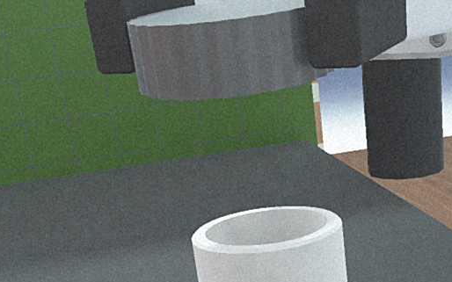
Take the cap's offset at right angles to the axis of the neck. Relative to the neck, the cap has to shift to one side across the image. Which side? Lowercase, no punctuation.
right

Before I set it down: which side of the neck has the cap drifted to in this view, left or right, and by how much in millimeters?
Left, 2.0 millimeters

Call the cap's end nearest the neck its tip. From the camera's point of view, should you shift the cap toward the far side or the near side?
The far side

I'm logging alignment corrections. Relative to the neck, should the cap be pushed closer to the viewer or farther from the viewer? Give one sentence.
It should be pushed farther from the viewer.

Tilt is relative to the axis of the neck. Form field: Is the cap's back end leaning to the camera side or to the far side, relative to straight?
The back end leans 6° to the camera side.

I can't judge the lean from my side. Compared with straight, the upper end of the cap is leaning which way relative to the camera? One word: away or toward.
toward
